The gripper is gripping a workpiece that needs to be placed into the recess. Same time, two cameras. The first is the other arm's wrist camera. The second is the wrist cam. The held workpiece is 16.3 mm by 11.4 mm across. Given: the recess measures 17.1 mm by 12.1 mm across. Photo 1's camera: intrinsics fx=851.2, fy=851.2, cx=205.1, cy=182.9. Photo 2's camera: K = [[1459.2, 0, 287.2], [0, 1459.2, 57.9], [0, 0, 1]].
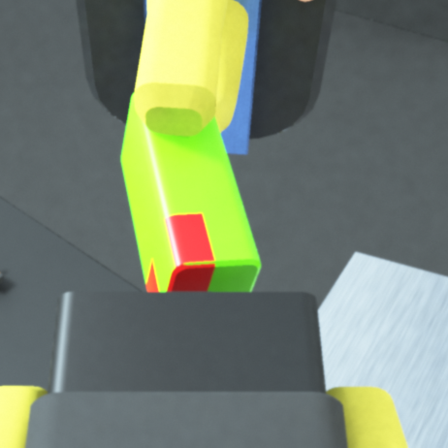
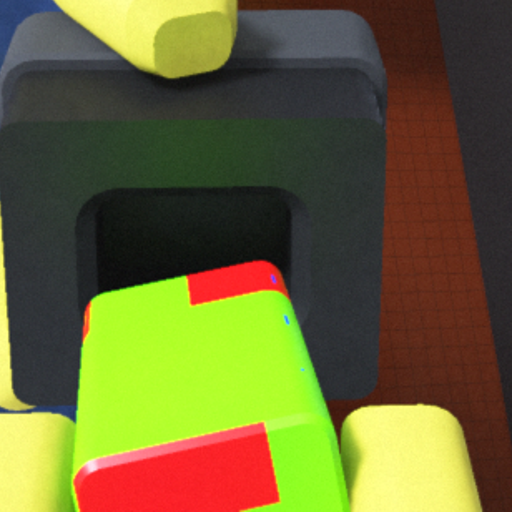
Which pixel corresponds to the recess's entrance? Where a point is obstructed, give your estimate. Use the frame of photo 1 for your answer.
(187, 360)
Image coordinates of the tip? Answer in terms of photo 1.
(207, 302)
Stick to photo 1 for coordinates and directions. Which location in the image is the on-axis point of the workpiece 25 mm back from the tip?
(171, 159)
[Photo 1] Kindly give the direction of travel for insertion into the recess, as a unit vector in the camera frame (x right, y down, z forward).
[0.01, 0.79, -0.61]
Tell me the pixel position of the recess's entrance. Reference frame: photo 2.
(194, 266)
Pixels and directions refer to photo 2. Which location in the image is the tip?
(193, 340)
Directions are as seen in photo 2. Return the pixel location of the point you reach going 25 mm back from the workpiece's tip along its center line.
(210, 475)
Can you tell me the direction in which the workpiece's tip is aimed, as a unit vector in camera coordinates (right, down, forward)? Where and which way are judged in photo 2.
[-0.11, -0.16, 0.98]
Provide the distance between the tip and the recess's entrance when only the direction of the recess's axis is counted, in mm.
8 mm
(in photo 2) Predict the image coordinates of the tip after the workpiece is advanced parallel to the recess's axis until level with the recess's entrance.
(193, 292)
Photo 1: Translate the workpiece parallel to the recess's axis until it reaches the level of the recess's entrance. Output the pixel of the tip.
(208, 360)
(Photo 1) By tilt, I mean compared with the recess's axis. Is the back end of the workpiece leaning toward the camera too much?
No
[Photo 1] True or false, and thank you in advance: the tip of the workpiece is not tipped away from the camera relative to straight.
True
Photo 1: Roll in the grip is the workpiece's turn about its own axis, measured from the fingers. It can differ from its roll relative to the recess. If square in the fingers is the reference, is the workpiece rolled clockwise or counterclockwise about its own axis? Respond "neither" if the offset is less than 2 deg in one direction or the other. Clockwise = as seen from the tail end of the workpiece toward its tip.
Counterclockwise
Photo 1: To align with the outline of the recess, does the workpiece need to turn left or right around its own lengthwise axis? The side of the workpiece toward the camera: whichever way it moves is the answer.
Left
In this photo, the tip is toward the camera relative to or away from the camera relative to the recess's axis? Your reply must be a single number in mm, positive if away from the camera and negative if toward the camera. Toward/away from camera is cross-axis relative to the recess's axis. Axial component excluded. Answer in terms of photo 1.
0
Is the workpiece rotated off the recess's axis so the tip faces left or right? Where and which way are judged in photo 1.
Right
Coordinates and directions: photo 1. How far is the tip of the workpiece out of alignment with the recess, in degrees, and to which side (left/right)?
11 degrees, right
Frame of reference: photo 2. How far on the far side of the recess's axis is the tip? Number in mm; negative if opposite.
2
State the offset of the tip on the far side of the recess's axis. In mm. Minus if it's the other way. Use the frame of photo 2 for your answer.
2
